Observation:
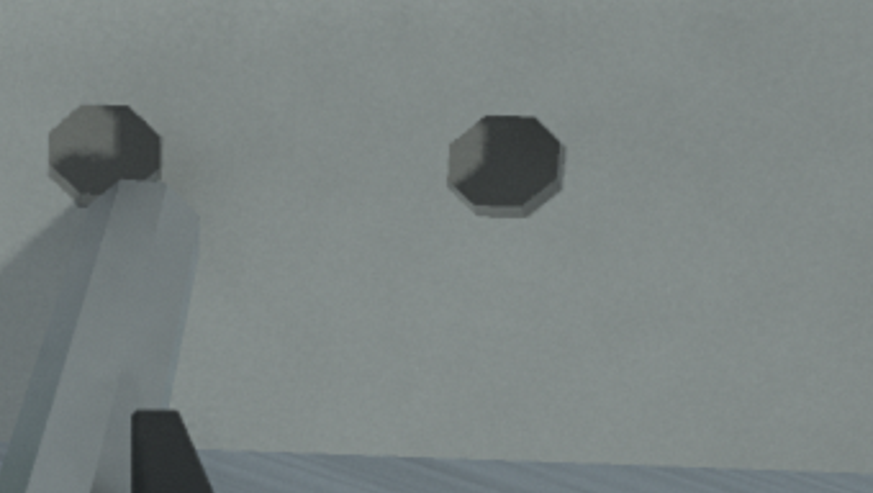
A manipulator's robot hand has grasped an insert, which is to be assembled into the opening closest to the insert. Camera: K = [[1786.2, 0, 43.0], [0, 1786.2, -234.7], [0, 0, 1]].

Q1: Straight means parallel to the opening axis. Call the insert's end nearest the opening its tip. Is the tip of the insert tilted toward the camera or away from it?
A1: away
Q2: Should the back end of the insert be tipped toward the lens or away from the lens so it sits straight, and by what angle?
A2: Away from the lens, 2°
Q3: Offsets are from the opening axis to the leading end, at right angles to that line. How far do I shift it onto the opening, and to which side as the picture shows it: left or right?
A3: 4.6 mm to the left
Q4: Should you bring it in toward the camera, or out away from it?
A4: In toward the camera
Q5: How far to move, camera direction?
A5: 5.7 mm toward the camera.
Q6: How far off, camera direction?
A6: 5.7 mm too far from the camera.
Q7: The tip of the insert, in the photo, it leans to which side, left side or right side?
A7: right
